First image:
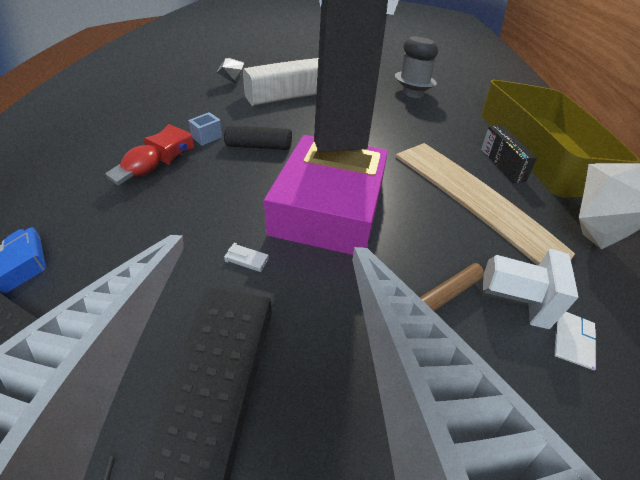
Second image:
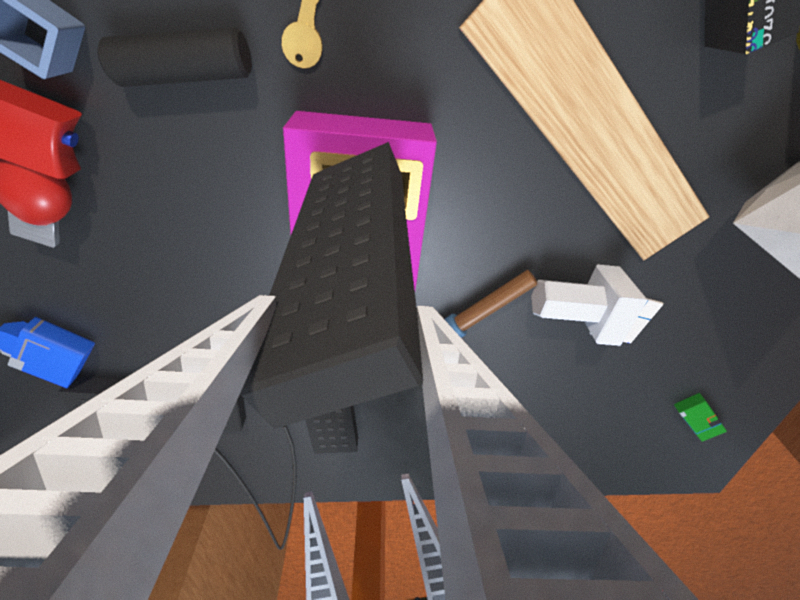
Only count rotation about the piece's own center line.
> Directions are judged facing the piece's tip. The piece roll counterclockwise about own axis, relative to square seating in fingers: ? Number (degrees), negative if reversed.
-27
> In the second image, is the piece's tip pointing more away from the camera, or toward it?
Away
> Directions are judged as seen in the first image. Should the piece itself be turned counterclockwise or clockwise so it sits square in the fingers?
Clockwise
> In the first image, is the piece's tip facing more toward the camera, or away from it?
Away
